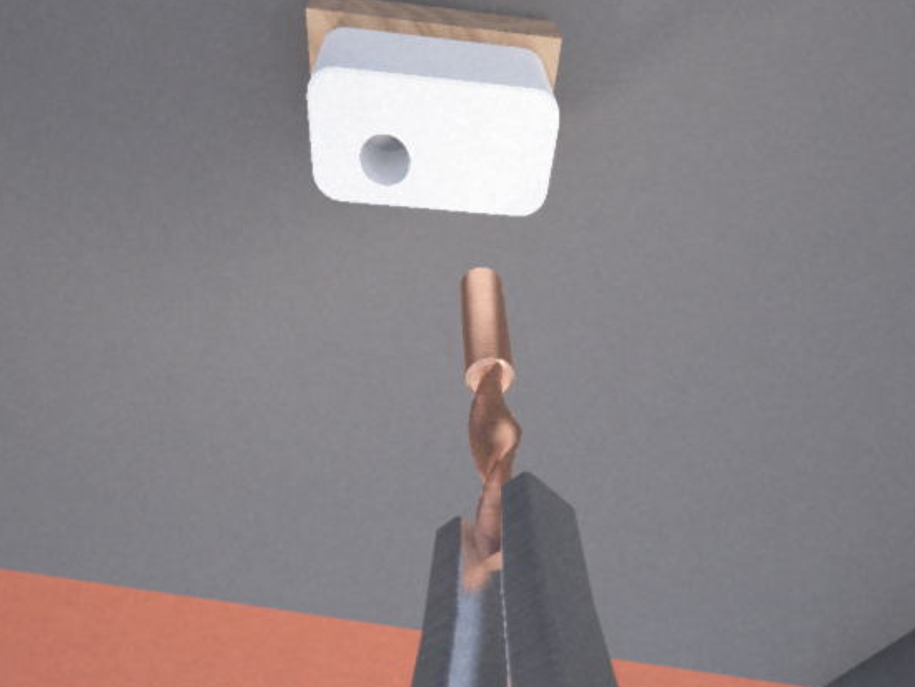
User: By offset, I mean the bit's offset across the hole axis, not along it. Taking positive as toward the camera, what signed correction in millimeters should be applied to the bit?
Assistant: +26.7 mm
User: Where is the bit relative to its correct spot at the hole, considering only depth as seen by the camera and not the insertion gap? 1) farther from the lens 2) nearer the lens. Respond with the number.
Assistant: 1
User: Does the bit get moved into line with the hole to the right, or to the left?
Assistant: left
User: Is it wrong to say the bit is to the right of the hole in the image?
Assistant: No
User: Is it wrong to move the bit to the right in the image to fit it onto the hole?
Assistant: Yes
